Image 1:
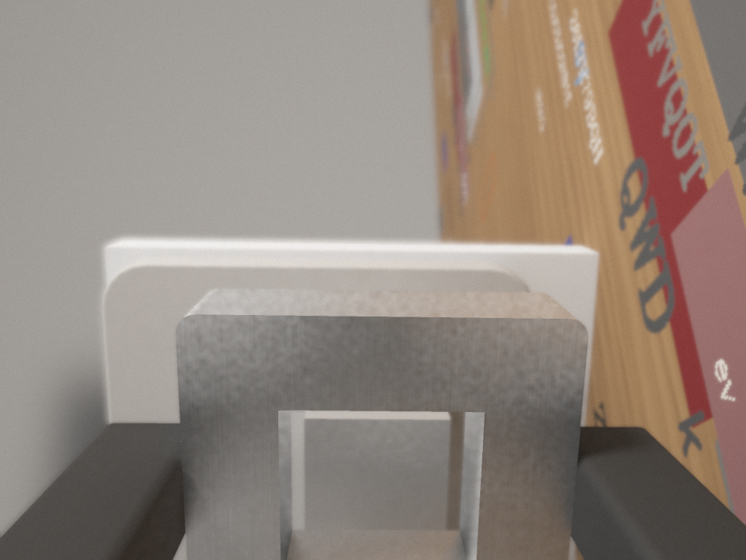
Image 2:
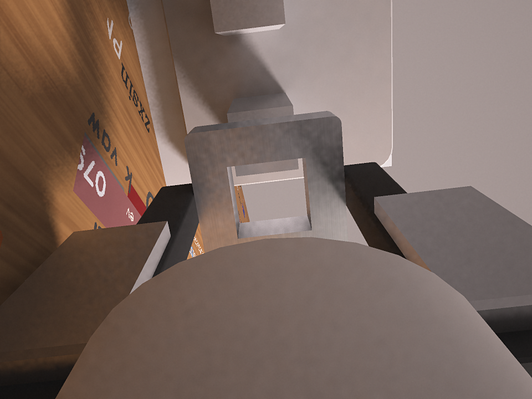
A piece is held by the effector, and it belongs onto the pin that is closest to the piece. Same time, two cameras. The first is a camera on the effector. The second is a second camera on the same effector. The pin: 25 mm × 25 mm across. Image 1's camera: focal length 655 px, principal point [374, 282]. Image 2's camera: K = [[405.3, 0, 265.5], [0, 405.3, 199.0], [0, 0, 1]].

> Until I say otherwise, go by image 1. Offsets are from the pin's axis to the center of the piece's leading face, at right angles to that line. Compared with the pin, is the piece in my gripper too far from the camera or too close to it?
It's too close to the camera.

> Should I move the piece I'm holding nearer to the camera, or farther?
I should move it farther.

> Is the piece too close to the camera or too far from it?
Too close

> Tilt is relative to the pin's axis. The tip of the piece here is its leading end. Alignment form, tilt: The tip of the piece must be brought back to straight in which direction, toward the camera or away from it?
The tip must be brought back 2° away from the camera.

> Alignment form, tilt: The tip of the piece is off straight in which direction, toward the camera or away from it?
The tip is off straight by 2° toward the camera.
